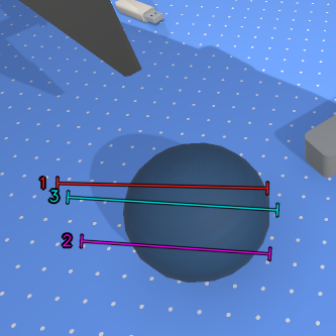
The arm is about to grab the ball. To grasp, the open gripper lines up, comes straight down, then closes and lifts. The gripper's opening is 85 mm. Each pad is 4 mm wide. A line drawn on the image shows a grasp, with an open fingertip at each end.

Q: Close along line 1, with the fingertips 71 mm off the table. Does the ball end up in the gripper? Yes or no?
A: No
